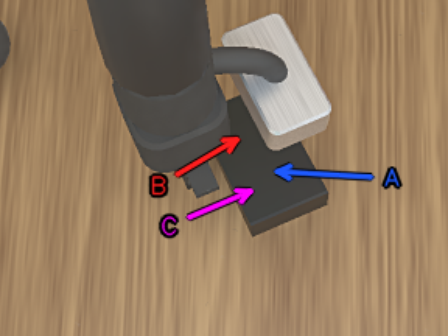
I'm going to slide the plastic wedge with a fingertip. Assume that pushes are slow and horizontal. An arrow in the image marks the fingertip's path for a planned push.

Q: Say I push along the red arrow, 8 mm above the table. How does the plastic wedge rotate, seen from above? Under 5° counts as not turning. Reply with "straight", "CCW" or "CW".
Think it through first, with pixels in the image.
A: The push goes from (177, 174) to (237, 139).
In the image, it goes mostly right.
The center of mass is at (268, 171).
The push's line passes above the center of mass.
Pushing right, above the center of mass, turns it clockwise.
Answer: CW
